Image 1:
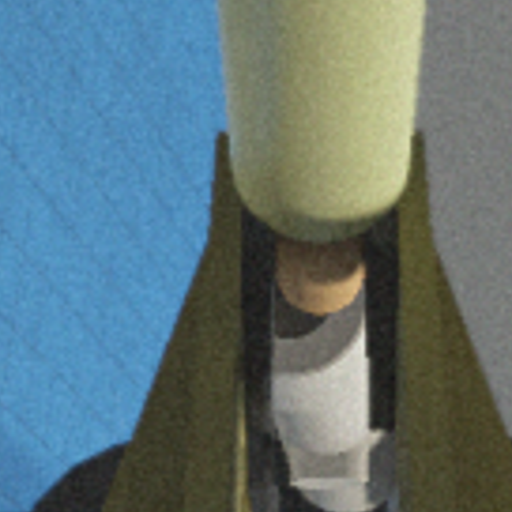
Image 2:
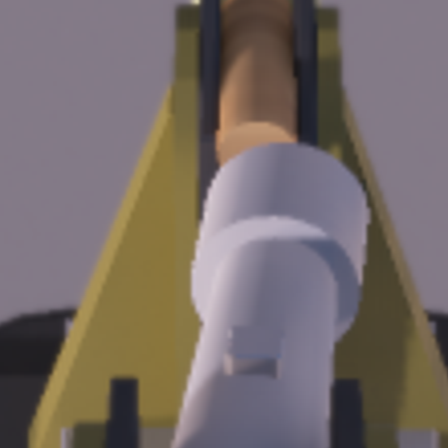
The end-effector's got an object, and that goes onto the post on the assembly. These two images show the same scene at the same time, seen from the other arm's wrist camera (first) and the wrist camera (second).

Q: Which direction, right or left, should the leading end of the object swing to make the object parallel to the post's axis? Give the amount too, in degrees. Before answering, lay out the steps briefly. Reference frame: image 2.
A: Leading end at (287, 210)
20 mm back along its center line: (263, 364)
If it were straight, that would be at (291, 366)
The difference has a component of 27.8 px left
At about 14.38 px/mm, that's 27.8 / 14.38 = 1.9 mm
Its rear end leans asin(1.9 / 20) = 5° that way, so its leading end points right
Answer: 5° left
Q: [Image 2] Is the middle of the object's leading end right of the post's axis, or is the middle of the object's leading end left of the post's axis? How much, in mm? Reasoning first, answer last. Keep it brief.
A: Leading end at (287, 210), post at (257, 155)
Gap along the axis ≈ 9.7 mm
Pushed straight on, it lands at (285, 144)
Its miss has a component of 28.4 px right
Scale that way ≈ 12.45 px/mm
Offset = 28.4 / 12.45 = 2.3 mm
Answer: 2.3 mm right
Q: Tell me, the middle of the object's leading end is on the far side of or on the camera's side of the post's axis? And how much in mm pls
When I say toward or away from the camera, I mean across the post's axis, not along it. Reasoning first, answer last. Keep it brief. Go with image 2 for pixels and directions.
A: Leading end at (287, 210), post at (257, 155)
Gap along the axis ≈ 9.7 mm
Pushed straight on, it lands at (285, 144)
Its miss has a component of 10.4 px towards the camera
Scale that way ≈ 10.72 px/mm
Offset = 10.4 / 10.72 = 1.0 mm
Answer: 1.0 mm to the camera's side
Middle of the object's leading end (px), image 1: (290, 296)
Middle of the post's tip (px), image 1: (320, 271)
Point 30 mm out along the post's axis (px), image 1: (320, 380)
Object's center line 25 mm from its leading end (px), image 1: (321, 381)
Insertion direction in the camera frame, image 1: [0.00, -0.52, -0.85]
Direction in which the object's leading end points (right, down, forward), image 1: [-0.10, -0.52, -0.85]
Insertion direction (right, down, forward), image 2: [0.00, -0.42, 0.91]
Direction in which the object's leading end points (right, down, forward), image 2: [0.10, -0.42, 0.90]
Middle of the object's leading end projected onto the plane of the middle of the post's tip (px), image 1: (289, 257)
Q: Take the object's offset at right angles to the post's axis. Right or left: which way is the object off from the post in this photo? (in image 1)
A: It's off to the left.
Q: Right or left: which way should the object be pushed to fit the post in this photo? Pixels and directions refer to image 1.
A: It should be pushed to the right.
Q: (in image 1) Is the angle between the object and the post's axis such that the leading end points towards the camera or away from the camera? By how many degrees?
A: 0°
